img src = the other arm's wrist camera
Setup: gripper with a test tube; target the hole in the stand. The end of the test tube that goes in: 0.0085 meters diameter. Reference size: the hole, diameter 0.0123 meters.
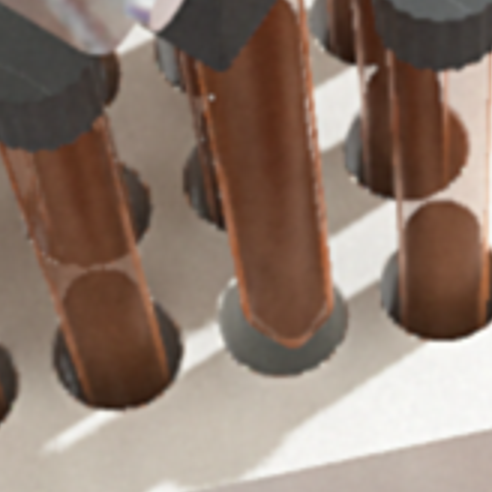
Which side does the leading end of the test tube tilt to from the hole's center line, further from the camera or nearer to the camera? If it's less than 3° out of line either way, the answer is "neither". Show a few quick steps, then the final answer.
If it were straight, the test tube would be seen about 29° from end-on
It's seen about 29° from end-on
Its tail end leans 29 - 29 = 0°
Answer: neither

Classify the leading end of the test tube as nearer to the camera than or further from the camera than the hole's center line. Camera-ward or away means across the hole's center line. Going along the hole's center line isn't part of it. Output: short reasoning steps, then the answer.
Leading end at (293, 338), hole at (281, 317)
Gap along the axis ≈ 2.1 mm
Pushed straight in, it lands at (294, 349)
Its miss has a component of 33.1 px nearer to the camera
Scale that way ≈ 9.29 px/mm
Offset = 33.1 / 9.29 = 3.6 mm
Answer: nearer

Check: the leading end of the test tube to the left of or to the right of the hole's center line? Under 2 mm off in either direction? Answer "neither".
neither
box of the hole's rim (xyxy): [218, 262, 345, 374]
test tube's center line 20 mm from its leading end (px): (277, 225)
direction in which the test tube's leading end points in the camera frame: [-0.02, 0.32, 0.95]
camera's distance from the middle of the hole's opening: 21.0 cm
